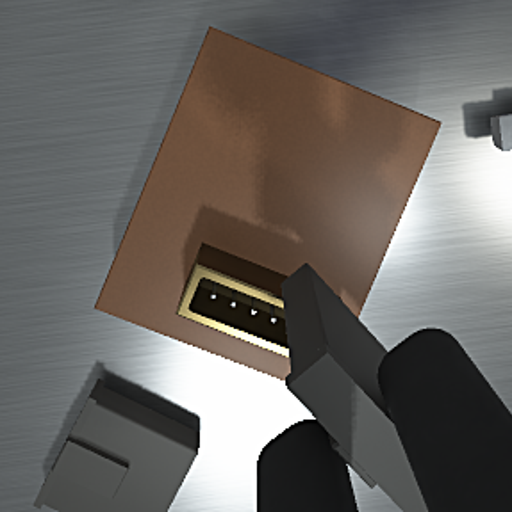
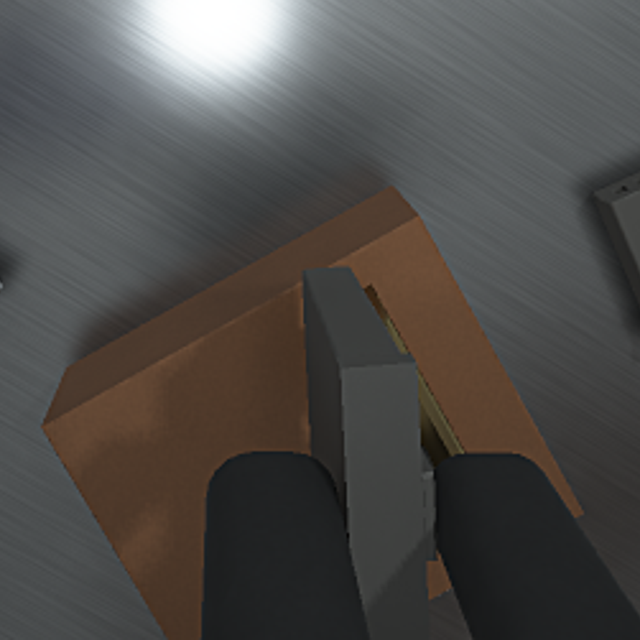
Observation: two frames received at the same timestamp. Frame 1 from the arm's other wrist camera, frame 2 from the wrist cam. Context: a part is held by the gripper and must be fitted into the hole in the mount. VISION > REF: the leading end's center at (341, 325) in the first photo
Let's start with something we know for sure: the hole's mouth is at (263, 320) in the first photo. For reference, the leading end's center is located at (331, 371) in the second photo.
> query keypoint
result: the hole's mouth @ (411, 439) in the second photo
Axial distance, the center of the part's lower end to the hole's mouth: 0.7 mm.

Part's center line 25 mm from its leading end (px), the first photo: (371, 422)
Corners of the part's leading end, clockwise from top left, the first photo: (279, 283), (306, 261), (401, 365), (375, 387)
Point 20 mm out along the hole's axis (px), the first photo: (266, 386)
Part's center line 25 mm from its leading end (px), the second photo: (375, 492)
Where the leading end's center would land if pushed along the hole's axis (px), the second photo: (330, 369)
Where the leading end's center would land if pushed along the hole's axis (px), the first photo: (340, 323)
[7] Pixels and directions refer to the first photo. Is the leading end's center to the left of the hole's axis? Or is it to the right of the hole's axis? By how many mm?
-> Right, 14 mm
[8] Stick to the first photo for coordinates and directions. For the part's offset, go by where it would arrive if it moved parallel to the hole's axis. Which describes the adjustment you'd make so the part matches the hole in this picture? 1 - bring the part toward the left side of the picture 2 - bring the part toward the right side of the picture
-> 1
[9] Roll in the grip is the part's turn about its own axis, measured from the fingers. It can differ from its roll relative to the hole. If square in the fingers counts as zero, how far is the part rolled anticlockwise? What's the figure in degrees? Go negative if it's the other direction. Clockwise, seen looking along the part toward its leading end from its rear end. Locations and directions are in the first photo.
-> +4
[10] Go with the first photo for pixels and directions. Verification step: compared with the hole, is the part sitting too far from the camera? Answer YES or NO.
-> YES
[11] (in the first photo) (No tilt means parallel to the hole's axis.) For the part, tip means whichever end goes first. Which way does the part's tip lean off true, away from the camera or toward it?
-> Toward
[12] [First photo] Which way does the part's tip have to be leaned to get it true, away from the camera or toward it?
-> Away
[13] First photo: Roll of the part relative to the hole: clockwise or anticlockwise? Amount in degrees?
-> Clockwise, 26 degrees
